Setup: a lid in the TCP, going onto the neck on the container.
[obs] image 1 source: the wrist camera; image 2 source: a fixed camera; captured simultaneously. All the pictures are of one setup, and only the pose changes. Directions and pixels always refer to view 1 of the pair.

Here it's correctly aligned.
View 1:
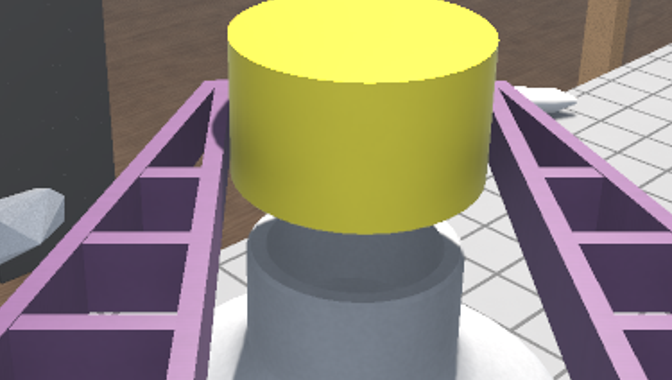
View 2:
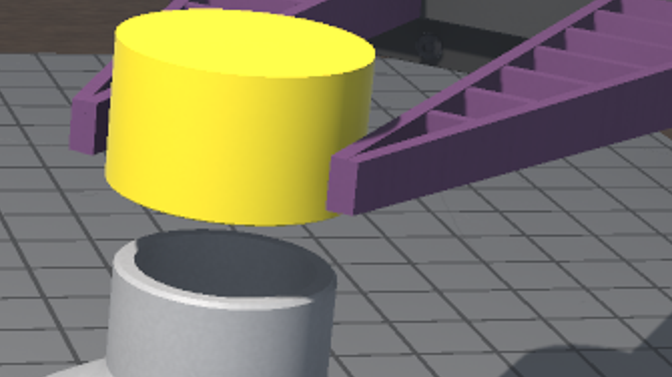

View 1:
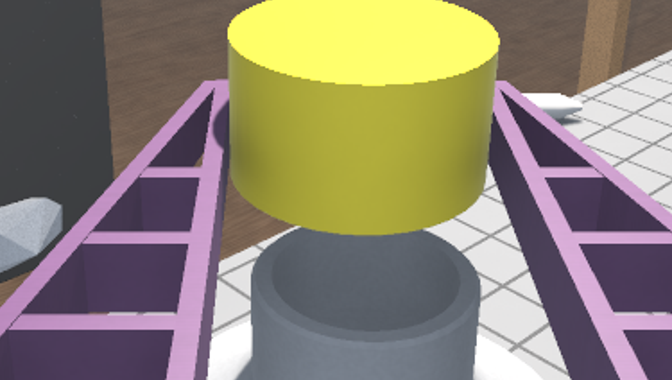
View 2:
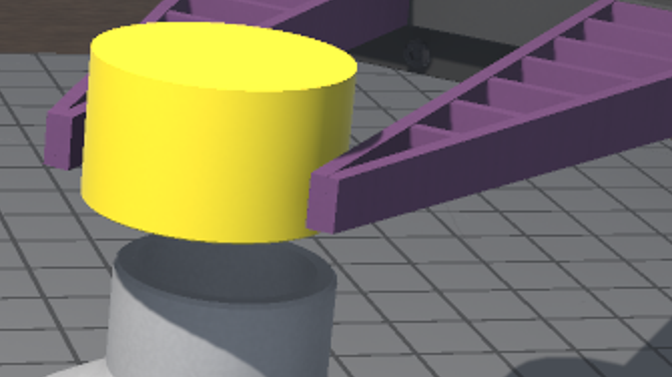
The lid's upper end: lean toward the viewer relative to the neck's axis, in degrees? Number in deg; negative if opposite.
0
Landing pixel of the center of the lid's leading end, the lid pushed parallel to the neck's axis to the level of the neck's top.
[354, 241]
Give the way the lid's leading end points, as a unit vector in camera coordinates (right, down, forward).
[-0.01, 0.91, 0.41]
